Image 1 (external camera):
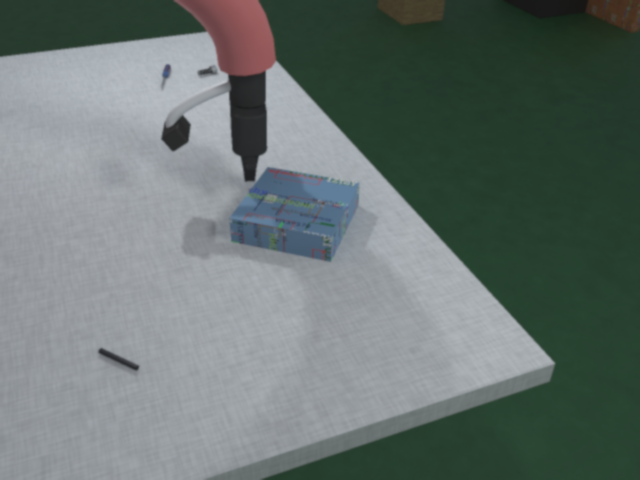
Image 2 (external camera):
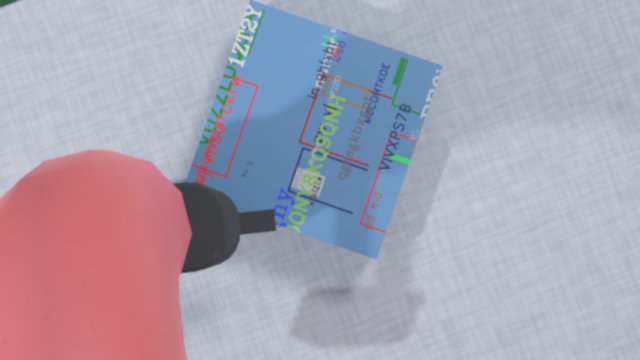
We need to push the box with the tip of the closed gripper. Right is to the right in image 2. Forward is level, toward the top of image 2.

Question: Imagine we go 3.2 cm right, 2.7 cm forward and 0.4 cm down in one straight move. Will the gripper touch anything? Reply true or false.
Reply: true
